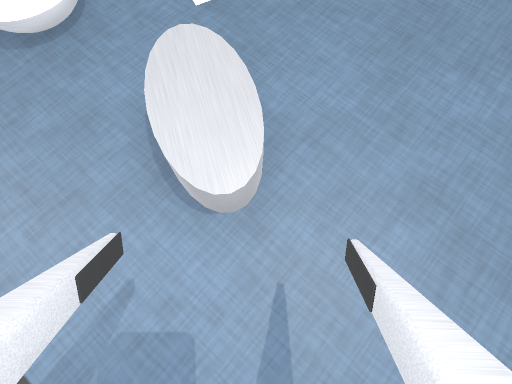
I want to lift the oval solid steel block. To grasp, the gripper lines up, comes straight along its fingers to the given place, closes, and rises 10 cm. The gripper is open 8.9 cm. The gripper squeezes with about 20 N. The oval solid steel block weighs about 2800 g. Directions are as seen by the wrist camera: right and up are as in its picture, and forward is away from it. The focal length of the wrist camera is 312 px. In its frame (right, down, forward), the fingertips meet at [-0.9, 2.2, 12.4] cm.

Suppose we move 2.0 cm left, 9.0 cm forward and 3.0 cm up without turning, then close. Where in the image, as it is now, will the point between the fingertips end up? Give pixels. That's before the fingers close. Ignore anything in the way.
[214, 179]

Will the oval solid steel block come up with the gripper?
No
